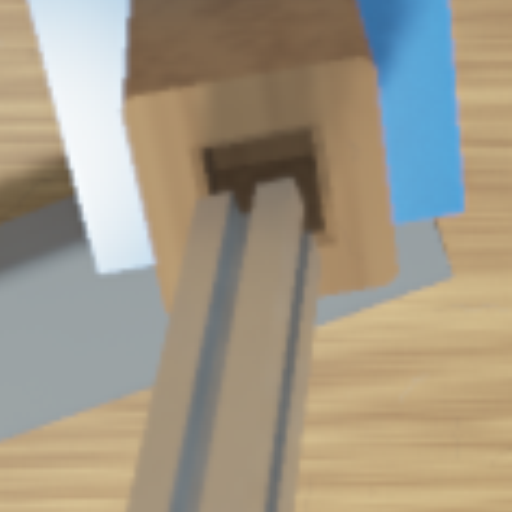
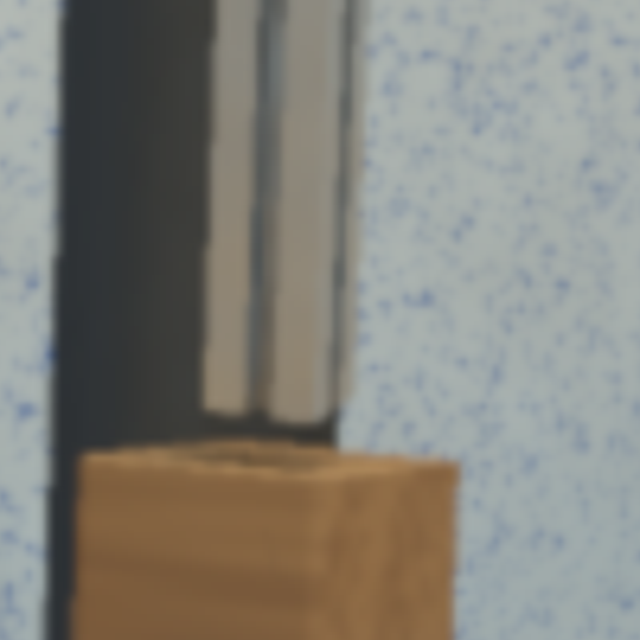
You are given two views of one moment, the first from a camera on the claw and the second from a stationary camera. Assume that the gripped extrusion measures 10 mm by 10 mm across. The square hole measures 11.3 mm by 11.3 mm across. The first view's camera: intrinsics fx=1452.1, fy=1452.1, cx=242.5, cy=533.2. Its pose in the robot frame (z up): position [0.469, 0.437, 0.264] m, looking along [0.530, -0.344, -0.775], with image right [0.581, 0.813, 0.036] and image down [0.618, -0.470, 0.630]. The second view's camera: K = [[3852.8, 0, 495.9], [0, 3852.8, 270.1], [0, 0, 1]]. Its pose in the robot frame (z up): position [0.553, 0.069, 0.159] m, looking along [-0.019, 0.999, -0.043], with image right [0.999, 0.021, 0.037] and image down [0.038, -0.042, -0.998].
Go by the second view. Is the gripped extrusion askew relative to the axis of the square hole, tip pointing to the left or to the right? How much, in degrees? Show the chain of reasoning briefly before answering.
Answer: Tip at [280, 403]
30 mm back along its center line: [292, 62]
If it were straight, that would be at [292, 57]
The difference has a component of 0.3 px to the right
At about 11.67 px/mm, that's 0.3 / 11.67 = 0.0 mm
Its tail end leans asin(0.0 / 30) = 0° that way
=> 0°

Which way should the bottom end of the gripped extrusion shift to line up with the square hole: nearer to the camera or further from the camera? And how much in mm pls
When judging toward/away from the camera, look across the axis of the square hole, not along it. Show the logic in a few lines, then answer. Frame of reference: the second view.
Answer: The second view: tip at [280, 403], square hole at [272, 459]
The first view: tip at [259, 230], square hole at [265, 195]
Let g be the gap along the axis, d the offset away from the second view's camera, and s the offset to the right in the second view
s ≈ 0.5 mm
In the second view it looks 4.9 mm out along the axis: 1.0 g + 0.09 d = 4.9
In the first view it looks -0.9 mm across the axis (right is positive): 0.83 d + 0.55 s = -0.9
Solving: g = 5.0 mm, d = -1.4 mm
=> Further, 1.4 mm

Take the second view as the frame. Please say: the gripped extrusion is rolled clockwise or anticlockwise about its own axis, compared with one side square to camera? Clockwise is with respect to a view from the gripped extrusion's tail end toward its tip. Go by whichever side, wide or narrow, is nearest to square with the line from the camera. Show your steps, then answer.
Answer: Across its tip, its midline runs from [227, 396] to [333, 410]
Square to the camera, that would run from [222, 401] to [337, 405]
So it's rolled about 22° clockwise
=> Clockwise

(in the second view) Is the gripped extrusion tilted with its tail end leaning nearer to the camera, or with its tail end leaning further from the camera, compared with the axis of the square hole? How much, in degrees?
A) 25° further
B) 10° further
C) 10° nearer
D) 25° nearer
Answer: C
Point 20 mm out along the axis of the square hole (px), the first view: [275, 294]
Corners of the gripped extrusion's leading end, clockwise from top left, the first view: [195, 199], [292, 176], [322, 260], [228, 281]
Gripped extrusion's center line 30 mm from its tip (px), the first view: [226, 431]
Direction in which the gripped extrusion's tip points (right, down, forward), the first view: [0.10, -0.71, 0.69]
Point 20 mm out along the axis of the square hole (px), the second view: [280, 230]
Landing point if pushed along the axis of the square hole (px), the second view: [278, 461]
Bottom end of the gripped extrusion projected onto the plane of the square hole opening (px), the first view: [257, 207]
